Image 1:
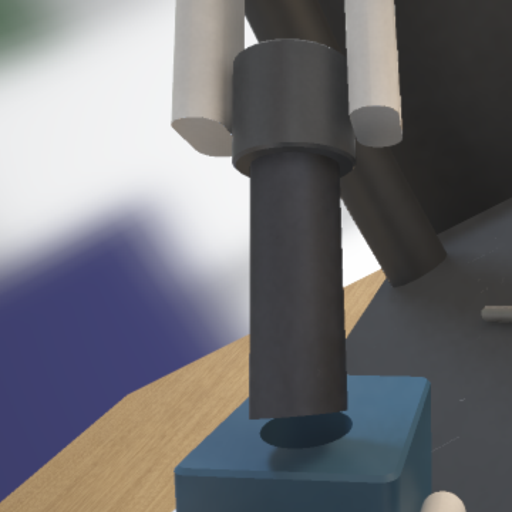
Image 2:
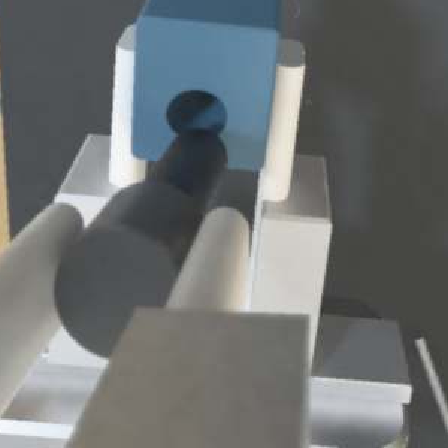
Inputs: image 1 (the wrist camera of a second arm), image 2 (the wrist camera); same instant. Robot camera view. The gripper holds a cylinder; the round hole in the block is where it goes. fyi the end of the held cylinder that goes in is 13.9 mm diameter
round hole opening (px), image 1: x=307, y=427
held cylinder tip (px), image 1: x=299, y=414
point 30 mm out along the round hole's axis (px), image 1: x=300, y=238
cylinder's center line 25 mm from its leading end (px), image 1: x=296, y=245
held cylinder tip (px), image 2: x=197, y=158
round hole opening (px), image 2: x=196, y=116
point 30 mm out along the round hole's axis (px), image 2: x=174, y=215
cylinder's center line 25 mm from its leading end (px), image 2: x=170, y=205
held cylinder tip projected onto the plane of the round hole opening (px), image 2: x=200, y=143
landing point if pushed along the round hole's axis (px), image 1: x=300, y=449
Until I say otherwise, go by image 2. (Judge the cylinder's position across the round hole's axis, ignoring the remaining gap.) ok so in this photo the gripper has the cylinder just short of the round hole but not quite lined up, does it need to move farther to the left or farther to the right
farther to the left
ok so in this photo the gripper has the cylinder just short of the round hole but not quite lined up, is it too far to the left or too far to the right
too far to the right
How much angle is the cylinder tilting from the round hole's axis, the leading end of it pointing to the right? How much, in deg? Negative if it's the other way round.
8
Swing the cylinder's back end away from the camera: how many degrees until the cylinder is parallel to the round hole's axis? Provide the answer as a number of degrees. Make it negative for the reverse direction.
19
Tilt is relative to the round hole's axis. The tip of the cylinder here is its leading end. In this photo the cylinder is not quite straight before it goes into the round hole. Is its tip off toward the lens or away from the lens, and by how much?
Away from the lens, 19°
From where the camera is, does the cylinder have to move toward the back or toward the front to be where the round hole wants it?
front
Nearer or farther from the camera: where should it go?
nearer
